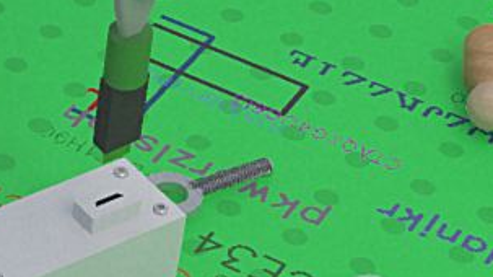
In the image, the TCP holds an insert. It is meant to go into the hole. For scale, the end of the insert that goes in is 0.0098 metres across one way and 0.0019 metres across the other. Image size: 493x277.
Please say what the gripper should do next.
Swing the insert's rear end 4° away from the viewer, pivoting on its leading end. Then guide it straight in.
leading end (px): [114, 156]
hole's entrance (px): [108, 199]
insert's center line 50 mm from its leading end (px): [132, 19]
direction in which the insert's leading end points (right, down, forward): [-0.04, 0.66, 0.75]
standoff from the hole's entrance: 15.9 mm
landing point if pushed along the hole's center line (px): [108, 199]
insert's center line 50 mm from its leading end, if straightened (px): [134, 12]
